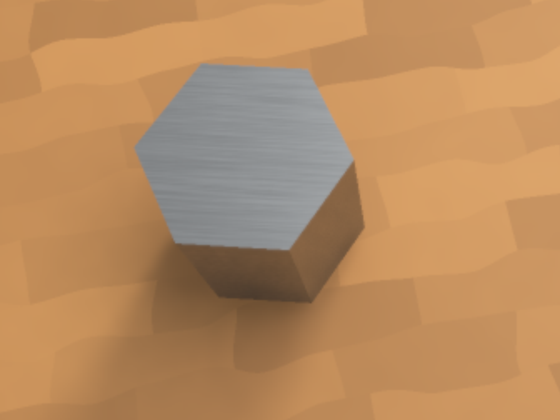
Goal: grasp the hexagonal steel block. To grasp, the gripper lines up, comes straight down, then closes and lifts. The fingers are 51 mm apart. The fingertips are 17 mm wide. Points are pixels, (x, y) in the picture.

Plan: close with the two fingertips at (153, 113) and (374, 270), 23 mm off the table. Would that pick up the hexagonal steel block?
Yes.
